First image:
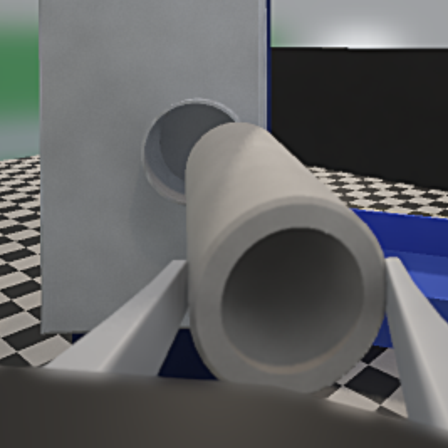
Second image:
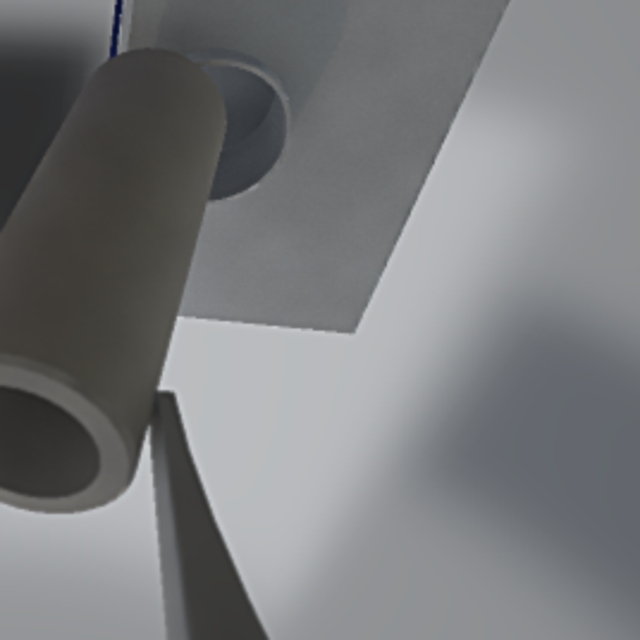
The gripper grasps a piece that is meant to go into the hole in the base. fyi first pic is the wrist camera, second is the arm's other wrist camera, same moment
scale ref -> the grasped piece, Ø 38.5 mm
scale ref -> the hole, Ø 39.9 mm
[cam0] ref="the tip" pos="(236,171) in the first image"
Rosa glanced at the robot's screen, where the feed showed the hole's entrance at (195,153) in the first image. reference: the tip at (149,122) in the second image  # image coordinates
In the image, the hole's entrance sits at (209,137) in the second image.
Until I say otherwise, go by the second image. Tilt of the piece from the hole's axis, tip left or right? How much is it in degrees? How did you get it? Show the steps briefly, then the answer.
Tip at (149,122)
50 mm back along its center line: (104,232)
If it were straight, that would be at (149,236)
The difference has a component of 43.9 px left
At about 4.74 px/mm, that's 43.9 / 4.74 = 9.3 mm
Its rear end leans asin(9.3 / 50) = 11° that way, so its tip points right
Answer: 11° right

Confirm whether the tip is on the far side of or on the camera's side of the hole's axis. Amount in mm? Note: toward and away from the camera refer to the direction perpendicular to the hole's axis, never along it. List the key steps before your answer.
The second image: tip at (149,122), hole at (209,137)
The first image: tip at (236,171), hole at (195,153)
Let g be the gap along the axis, d the offset away from the second image's camera, and s the offset to the right in the second image
s ≈ -15.0 mm
In the second image it looks -6.3 mm out along the axis: 0.48 g + 0.87 d + 0.06 s = -6.3
In the first image it looks -4.2 mm out along the axis: 0.25 g - 0.59 d + 0.76 s = -4.2
Solving: g = 6.1 mm, d = -9.6 mm
Answer: 9.6 mm to the camera's side
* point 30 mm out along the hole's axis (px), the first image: (180,171)
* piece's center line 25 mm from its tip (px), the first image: (243,187)
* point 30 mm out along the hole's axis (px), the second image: (215,199)
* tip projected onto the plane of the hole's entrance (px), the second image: (149,111)
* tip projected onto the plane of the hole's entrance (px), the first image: (238,168)

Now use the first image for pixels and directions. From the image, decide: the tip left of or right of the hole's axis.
right

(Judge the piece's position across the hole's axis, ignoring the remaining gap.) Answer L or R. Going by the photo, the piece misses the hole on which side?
R
